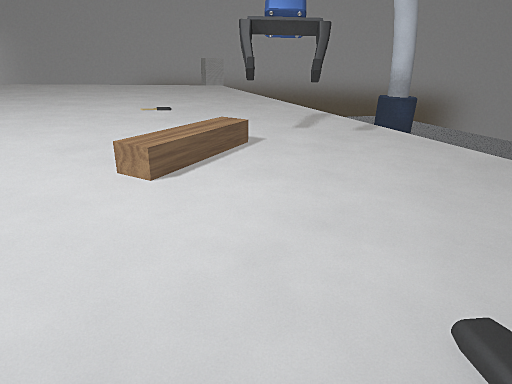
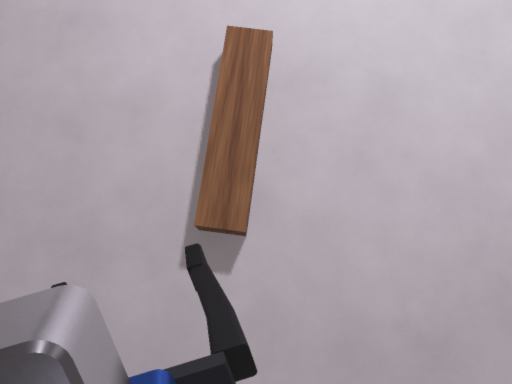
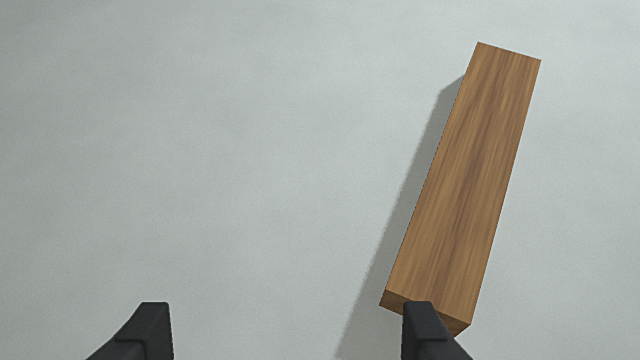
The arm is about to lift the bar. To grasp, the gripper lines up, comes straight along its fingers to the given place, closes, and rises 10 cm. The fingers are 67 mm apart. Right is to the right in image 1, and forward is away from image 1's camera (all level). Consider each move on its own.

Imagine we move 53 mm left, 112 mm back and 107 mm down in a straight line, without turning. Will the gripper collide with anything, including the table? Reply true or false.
true

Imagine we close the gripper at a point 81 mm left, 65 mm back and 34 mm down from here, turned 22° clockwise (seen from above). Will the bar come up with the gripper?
No

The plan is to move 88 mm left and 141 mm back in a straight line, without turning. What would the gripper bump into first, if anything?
Nothing

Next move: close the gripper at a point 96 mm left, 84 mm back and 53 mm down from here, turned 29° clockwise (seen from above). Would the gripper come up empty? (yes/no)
no

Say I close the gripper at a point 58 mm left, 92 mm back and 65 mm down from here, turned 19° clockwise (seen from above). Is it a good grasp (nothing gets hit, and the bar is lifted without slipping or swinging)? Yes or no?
No

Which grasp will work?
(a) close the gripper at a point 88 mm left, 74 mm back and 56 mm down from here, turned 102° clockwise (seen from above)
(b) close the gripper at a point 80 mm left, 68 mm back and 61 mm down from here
(b)

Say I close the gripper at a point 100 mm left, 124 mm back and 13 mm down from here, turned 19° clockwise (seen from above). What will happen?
The fingers miss it, and close on air.

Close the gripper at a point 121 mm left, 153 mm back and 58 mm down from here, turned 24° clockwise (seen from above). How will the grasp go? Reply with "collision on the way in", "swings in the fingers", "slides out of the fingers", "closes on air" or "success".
success
